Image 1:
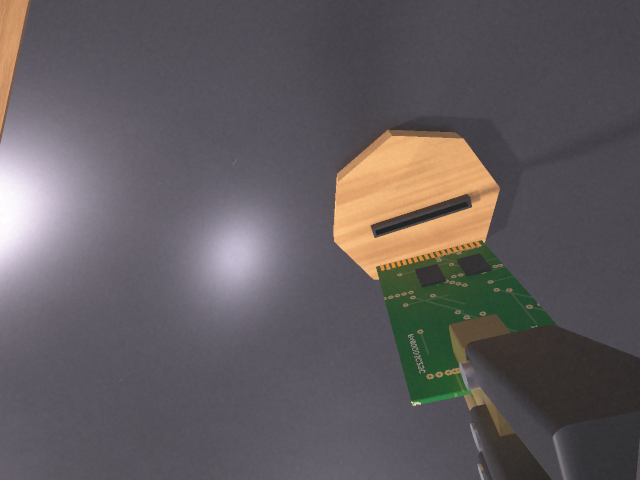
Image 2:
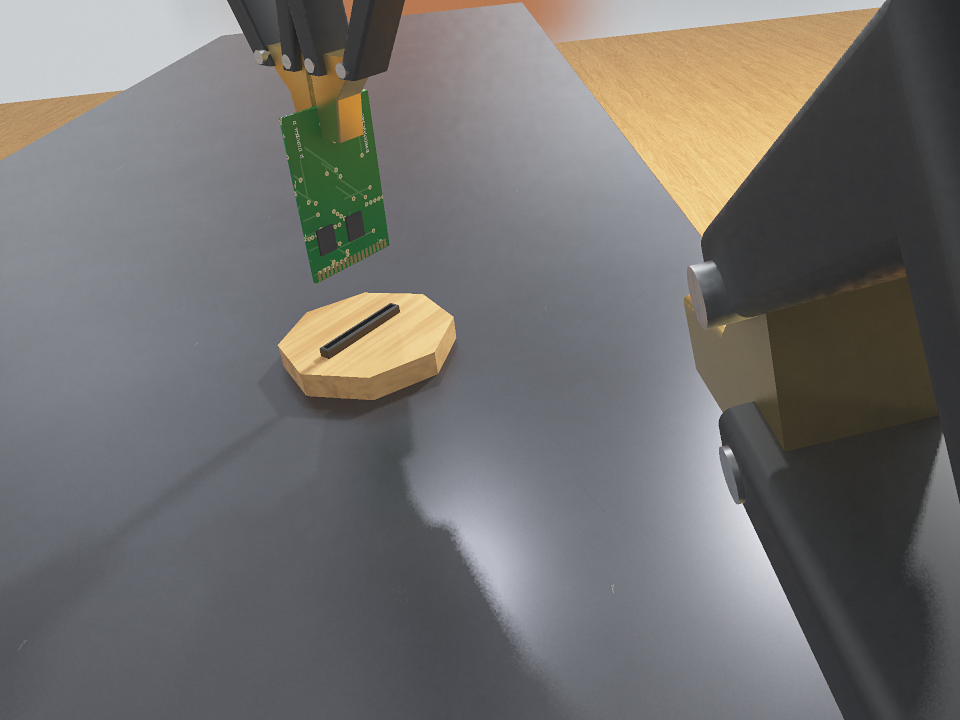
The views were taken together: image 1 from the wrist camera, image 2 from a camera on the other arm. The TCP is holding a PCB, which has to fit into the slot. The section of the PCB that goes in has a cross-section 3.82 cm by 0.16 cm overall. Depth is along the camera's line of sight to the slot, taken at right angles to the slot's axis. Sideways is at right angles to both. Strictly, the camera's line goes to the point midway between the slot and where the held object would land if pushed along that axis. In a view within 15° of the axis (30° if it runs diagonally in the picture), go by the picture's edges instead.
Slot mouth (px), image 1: [421, 218]
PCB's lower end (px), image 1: [428, 255]
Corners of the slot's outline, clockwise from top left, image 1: [375, 230], [467, 200], [468, 206], [376, 235]
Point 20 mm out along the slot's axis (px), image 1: [433, 242]
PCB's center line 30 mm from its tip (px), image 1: [454, 303]
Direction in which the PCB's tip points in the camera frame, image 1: [0.00, -0.43, 0.90]
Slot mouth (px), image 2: [360, 325]
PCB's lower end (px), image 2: [353, 263]
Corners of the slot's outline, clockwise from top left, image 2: [323, 347], [390, 304], [394, 305], [327, 348]
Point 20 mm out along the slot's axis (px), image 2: [351, 280]
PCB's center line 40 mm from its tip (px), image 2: [335, 163]
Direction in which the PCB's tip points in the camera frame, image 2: [0.06, 0.82, 0.57]
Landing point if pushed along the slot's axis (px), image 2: [364, 320]
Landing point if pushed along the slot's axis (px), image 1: [413, 223]
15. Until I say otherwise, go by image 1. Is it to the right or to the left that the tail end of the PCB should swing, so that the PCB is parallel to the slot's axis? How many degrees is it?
Left, 2°
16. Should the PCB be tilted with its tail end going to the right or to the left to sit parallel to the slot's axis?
Left
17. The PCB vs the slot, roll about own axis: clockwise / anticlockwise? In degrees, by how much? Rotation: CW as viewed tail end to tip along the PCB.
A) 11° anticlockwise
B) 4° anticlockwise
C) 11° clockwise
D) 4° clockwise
D
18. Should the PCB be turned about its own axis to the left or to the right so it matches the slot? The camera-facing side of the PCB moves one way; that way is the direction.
Left
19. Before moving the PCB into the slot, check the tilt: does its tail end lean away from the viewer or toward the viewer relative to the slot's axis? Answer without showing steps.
Toward
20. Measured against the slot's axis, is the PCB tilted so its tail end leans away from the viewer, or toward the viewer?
Toward
